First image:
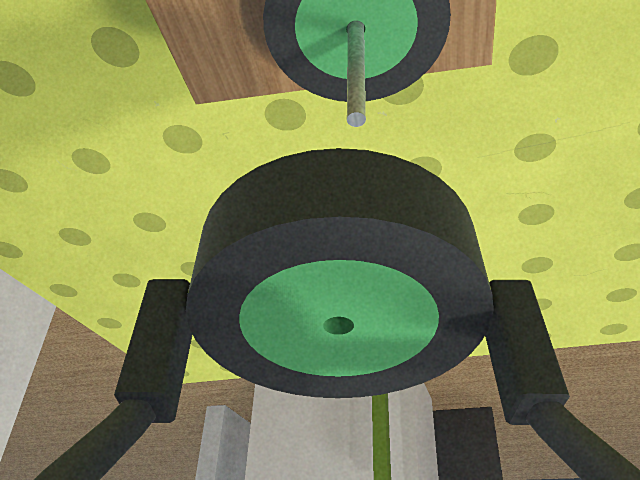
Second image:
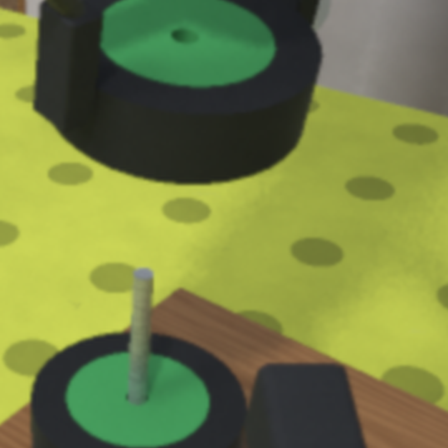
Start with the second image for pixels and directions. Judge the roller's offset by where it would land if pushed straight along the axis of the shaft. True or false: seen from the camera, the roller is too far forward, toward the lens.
False
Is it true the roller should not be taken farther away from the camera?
Yes
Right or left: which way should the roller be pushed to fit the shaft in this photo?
It should be pushed to the left.
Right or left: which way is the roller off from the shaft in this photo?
It's off to the right.
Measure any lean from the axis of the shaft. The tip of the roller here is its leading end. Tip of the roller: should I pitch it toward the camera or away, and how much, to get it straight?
Toward, 7°
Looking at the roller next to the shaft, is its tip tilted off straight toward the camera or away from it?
Its tip is tilted off away from the camera.
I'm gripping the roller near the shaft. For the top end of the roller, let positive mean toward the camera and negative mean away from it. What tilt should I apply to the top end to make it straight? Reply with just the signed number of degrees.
-7
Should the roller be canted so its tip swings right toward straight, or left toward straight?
Right
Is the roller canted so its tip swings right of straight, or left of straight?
Left
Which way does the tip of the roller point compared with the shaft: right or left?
Left
